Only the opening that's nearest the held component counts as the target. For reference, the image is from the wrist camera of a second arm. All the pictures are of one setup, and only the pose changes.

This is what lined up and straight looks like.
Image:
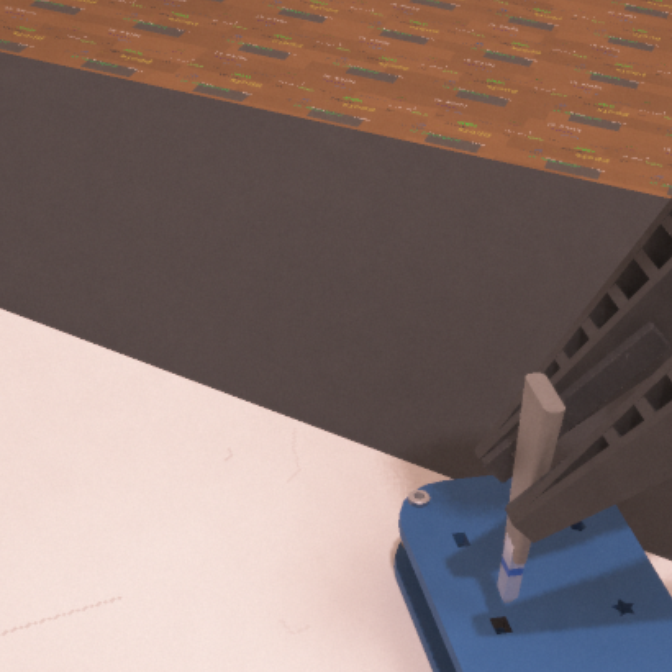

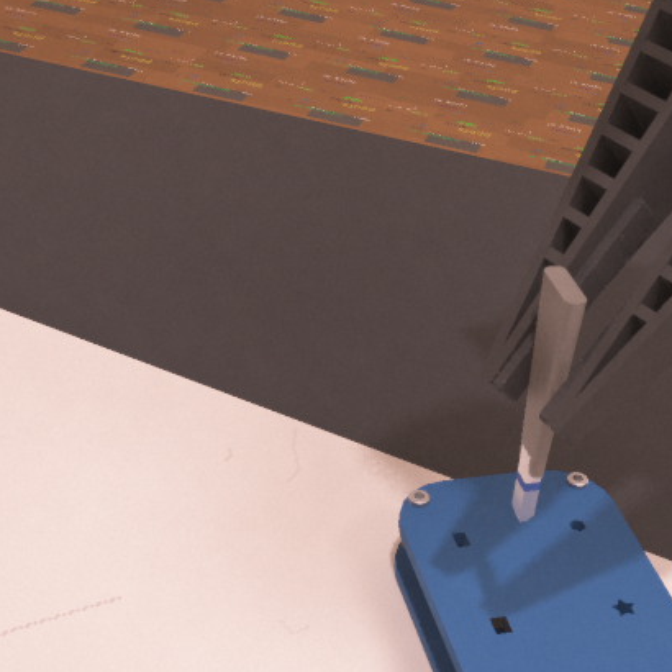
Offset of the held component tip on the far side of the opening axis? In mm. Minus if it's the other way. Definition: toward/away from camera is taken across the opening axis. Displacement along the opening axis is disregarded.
0.0
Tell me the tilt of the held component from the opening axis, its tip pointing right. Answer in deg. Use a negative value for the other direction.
0
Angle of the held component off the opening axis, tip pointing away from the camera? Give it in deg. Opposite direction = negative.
0
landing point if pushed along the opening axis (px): (500, 625)
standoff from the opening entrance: 25.5 mm

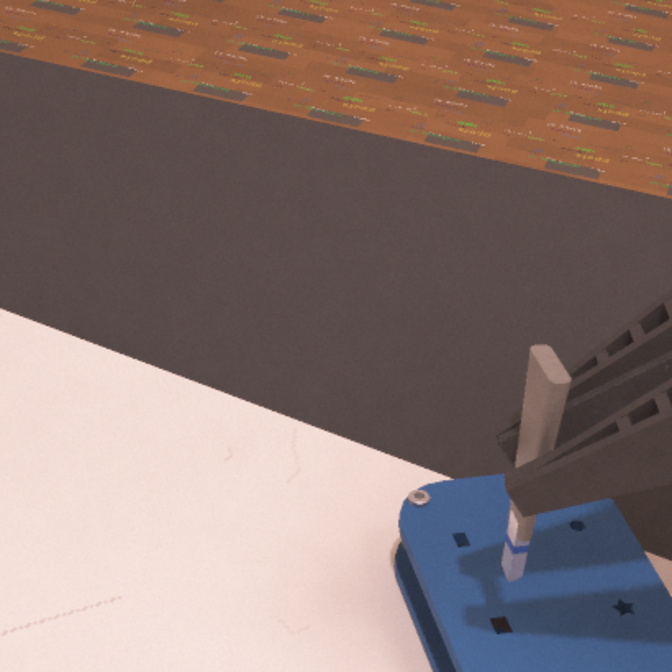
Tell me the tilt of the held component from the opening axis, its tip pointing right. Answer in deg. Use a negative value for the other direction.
0
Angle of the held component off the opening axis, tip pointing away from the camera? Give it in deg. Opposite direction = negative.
0
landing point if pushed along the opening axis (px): (501, 625)
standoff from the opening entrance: 11.8 mm

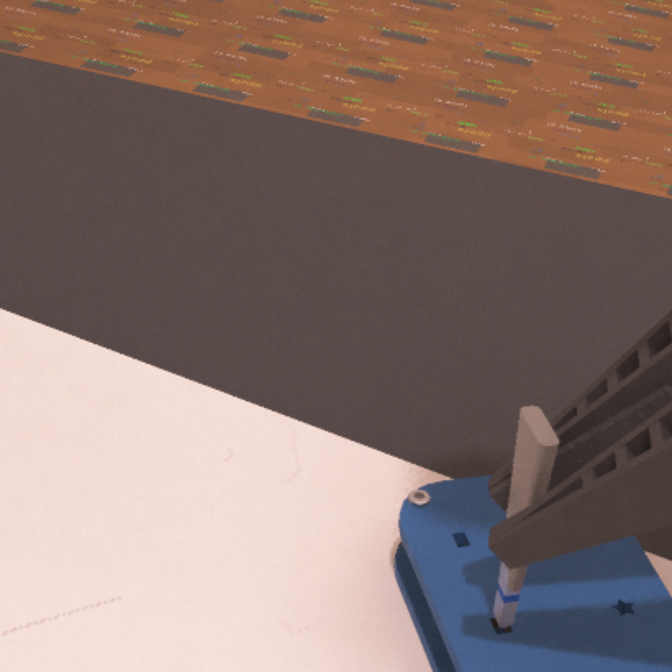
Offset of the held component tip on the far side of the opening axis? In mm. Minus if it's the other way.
0.1
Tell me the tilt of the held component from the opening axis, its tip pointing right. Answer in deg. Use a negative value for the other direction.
0
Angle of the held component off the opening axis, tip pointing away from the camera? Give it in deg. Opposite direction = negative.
0
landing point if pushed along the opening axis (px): (501, 625)
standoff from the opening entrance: 0.2 mm
